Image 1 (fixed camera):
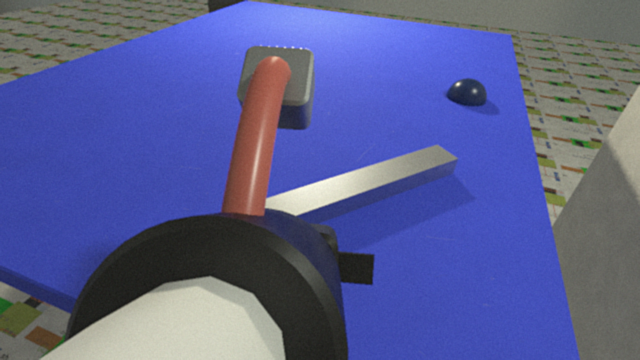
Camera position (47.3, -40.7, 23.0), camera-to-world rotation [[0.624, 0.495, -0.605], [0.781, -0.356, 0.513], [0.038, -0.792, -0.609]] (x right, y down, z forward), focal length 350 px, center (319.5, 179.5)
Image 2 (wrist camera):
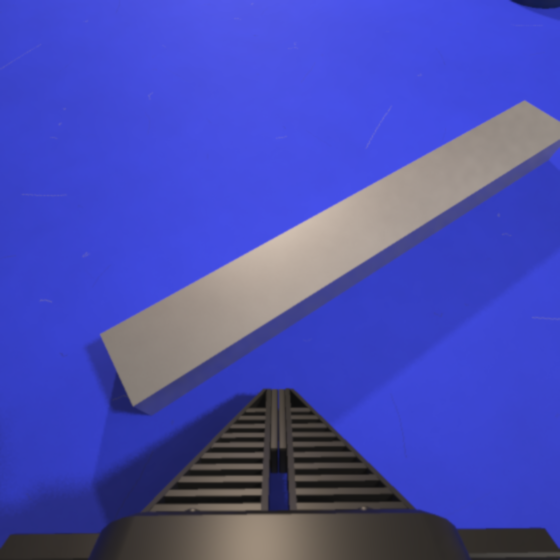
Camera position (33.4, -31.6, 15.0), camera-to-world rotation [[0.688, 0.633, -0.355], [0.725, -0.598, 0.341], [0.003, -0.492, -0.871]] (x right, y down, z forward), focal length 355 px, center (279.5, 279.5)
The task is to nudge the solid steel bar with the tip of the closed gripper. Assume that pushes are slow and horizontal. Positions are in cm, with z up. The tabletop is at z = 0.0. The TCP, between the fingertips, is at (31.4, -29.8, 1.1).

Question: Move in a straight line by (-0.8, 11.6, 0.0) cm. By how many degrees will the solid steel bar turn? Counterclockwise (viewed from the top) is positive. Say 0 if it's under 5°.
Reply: 0
